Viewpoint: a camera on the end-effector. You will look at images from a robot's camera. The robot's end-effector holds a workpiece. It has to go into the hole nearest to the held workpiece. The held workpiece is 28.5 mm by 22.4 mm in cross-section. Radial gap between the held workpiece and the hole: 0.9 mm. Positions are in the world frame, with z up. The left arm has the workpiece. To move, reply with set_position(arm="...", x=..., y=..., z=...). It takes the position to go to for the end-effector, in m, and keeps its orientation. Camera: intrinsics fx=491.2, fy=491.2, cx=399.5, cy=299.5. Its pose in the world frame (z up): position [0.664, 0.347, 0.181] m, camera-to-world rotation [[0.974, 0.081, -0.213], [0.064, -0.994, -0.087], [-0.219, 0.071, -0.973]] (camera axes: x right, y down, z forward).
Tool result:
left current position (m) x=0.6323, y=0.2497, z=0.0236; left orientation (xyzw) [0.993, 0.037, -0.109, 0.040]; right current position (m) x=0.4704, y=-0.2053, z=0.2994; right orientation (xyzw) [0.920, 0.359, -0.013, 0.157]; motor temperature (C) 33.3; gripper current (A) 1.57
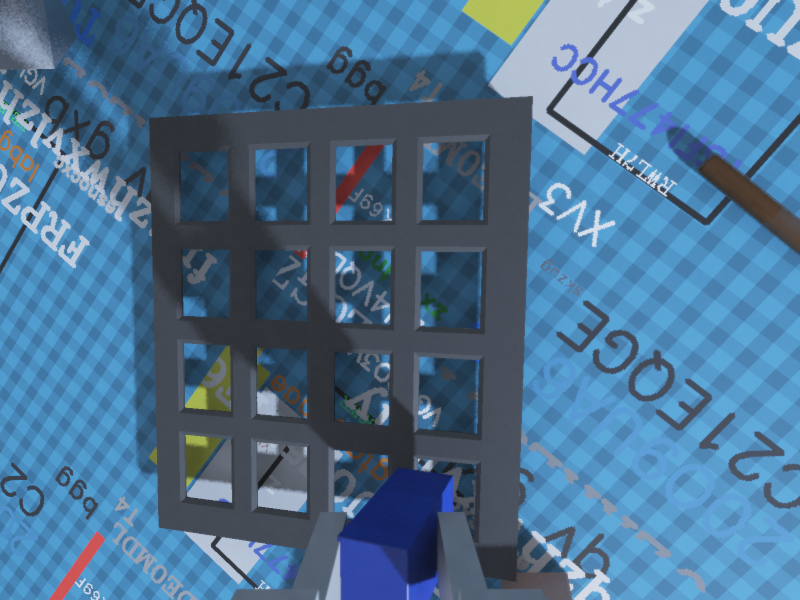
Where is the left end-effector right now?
x=0.6323, y=0.2497, z=0.0236
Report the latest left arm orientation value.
[0.993, 0.037, -0.109, 0.040]
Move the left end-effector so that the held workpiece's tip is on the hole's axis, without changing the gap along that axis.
set_position(arm="left", x=0.6388, y=0.2492, z=0.0236)
